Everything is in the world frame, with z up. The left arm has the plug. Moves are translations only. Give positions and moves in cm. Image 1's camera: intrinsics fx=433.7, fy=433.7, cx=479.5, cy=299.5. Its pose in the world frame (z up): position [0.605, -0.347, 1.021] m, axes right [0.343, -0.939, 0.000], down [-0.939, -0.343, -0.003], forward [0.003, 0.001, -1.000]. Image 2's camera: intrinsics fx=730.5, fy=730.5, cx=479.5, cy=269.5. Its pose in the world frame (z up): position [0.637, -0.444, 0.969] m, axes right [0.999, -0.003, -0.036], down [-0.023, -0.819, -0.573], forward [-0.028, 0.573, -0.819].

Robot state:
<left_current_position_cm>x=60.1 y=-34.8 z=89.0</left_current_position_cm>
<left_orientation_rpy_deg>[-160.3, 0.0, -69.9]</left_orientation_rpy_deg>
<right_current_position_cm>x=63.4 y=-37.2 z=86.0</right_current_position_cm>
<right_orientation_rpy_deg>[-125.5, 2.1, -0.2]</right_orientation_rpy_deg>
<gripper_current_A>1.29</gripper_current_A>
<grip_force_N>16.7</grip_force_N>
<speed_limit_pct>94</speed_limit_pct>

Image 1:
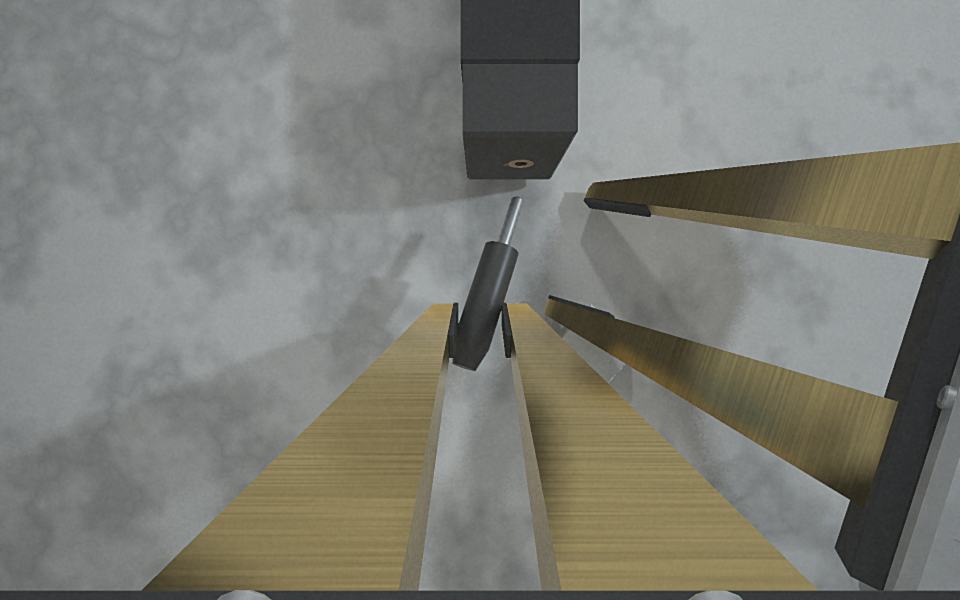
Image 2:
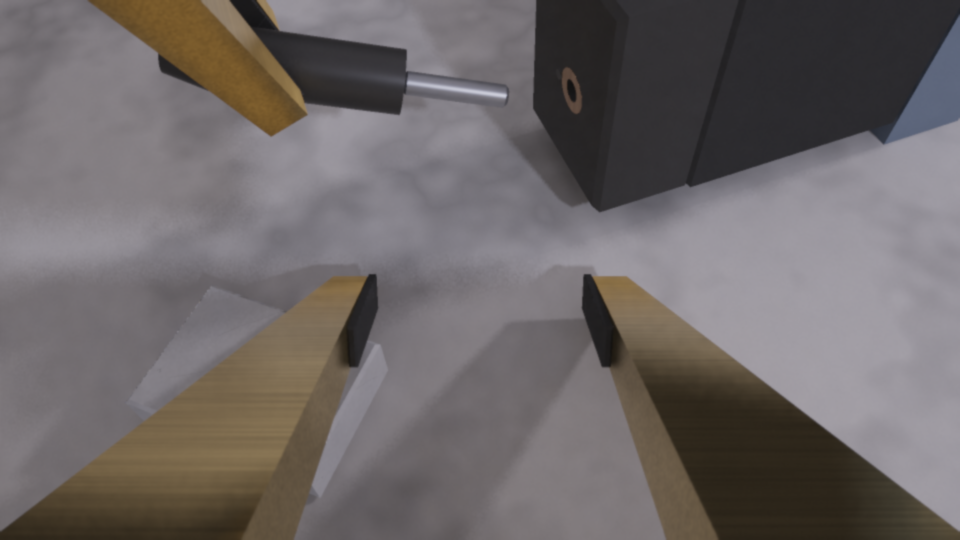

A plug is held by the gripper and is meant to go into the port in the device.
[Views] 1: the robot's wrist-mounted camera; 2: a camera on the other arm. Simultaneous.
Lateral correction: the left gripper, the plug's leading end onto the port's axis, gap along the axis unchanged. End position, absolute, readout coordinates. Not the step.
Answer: x=60.1 y=-34.9 z=88.8
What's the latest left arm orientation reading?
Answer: [-160.3, 0.0, -69.9]
